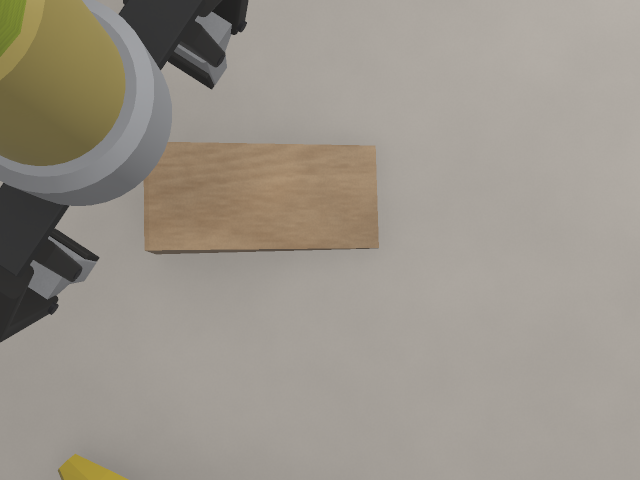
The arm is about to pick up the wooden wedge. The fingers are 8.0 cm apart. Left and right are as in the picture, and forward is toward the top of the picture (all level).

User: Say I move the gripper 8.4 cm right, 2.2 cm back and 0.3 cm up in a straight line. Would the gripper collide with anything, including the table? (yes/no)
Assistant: no
